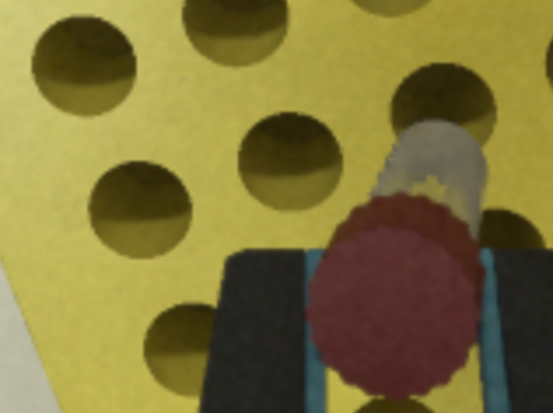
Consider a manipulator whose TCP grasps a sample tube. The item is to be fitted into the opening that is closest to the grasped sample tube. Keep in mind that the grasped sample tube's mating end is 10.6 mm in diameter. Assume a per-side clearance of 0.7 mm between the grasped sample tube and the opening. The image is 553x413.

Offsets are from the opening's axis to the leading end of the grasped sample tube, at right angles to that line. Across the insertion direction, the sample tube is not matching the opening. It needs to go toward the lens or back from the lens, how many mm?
Toward the lens, 1.1 mm.
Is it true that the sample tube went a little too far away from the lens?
Yes
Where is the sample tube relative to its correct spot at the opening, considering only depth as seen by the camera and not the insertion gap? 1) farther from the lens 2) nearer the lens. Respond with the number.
1
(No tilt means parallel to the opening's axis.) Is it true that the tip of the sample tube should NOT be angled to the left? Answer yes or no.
no
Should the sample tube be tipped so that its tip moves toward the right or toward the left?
Its tip should move toward the left.
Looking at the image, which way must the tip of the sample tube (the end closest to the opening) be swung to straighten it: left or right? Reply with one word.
left
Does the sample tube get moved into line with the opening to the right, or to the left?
right
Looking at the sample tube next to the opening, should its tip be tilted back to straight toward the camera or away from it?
Its tip should be tilted back toward the camera.
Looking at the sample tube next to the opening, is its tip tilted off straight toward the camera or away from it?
Its tip is tilted off away from the camera.
